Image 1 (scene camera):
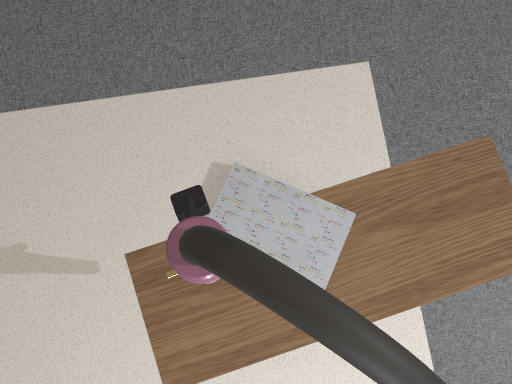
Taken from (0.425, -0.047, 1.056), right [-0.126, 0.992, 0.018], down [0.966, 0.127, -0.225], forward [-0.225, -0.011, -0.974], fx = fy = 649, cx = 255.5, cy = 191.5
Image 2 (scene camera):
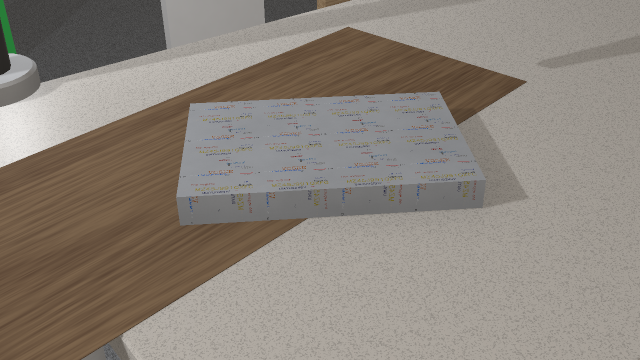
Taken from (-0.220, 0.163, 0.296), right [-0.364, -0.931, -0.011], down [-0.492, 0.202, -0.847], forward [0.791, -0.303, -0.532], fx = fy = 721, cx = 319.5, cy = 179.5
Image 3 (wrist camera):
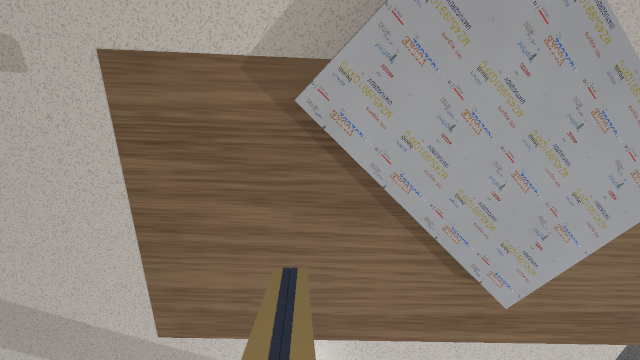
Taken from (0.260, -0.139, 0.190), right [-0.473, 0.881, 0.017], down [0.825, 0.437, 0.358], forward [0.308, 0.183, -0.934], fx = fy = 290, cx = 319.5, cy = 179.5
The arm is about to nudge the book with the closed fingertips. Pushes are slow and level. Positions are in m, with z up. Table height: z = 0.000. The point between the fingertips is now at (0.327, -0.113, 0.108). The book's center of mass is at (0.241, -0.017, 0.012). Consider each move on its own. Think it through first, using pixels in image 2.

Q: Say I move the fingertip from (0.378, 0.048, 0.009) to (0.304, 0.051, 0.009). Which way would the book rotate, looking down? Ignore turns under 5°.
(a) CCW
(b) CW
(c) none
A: Center of mass: (324, 151)
Path: (203, 98) to (219, 134)
Looking along the push, its line passes 0.071 m right of the center of mass.
Pushing on the right turns it counterclockwise.
Answer: a

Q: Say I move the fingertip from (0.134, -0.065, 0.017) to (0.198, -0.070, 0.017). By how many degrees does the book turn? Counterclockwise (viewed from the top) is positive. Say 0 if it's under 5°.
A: Center of mass: (324, 151)
Path: (446, 202) to (409, 157)
Looking along the push, its line passes 0.056 m right of the center of mass.
Pushing on the right turns it counterclockwise.
Answer: 19
